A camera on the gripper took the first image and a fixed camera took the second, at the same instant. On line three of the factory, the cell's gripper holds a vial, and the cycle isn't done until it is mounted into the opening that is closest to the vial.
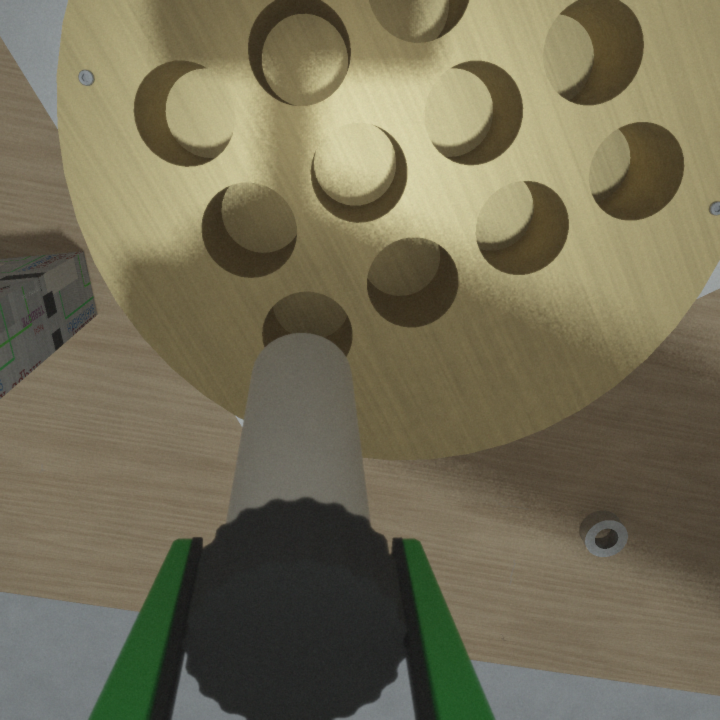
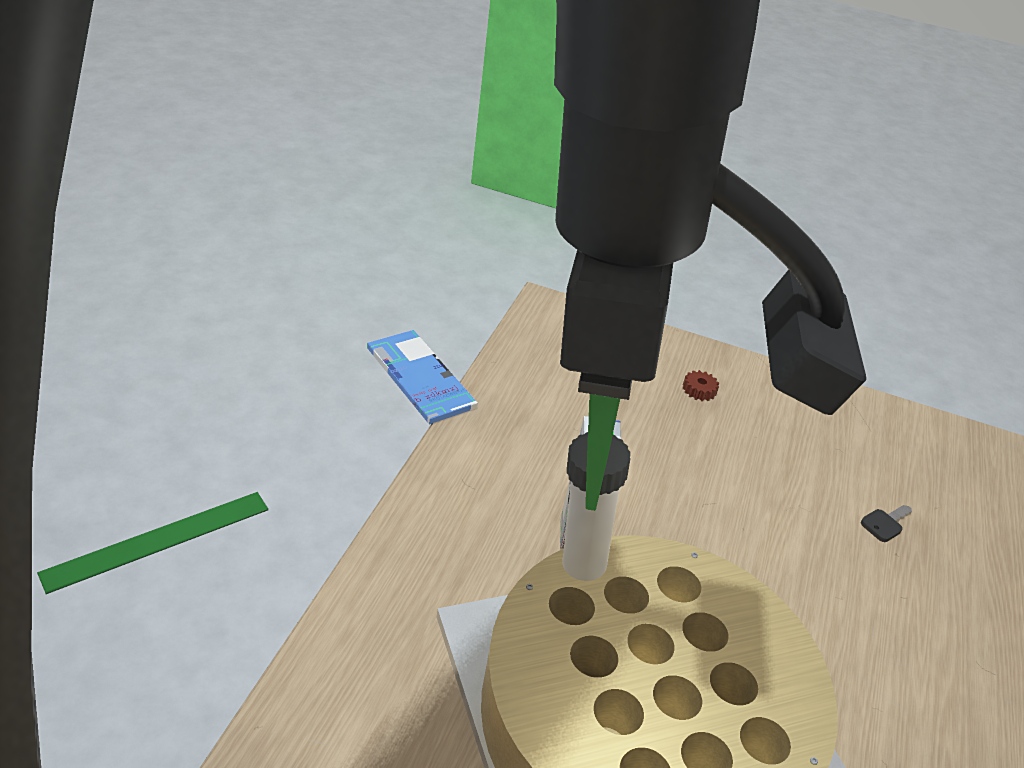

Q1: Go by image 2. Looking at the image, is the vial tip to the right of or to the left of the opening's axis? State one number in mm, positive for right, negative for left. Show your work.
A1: Leading end at (584, 563), opening at (571, 605)
Gap along the axis ≈ 37.4 mm
Pushed straight in, it lands at (573, 606)
Its miss has a component of 1.6 px right
Scale that way ≈ 1.76 px/mm
Offset = 1.6 / 1.76 = 0.9 mm
So: +0.9

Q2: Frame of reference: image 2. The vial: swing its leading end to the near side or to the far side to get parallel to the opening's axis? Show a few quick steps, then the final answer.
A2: If it were straight, the vial would be seen about 41° from end-on
It's seen about 39° from end-on
Its tail end leans 41 - 39 = 2° to the near side, so its leading end points to the far side
So: Near side

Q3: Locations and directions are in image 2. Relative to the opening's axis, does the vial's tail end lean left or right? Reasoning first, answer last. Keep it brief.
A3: Leading end at (584, 563)
30 mm back along its center line: (589, 527)
If it were straight, that would be at (594, 527)
The difference has a component of 4.5 px left
At about 1.91 px/mm, that's 4.5 / 1.91 = 2.4 mm
Its tail end leans asin(2.4 / 30) = 5° that way, so its leading end points right
So: Left
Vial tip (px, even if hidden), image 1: (302, 377)
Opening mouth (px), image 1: (307, 335)
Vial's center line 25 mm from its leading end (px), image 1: (300, 427)
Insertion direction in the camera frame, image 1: [-0.04, -0.33, 0.94]
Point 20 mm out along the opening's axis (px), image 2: (577, 583)
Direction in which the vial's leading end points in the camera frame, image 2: [-0.04, 0.75, 0.66]
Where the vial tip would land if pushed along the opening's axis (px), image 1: (307, 332)
